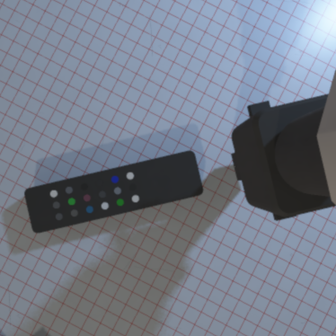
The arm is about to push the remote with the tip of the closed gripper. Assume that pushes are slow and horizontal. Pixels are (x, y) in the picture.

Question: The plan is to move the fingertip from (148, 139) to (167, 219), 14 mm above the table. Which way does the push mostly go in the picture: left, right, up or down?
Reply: down

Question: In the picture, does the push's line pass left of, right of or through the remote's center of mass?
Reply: Right of it

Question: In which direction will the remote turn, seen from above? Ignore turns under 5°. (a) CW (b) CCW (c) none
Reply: a
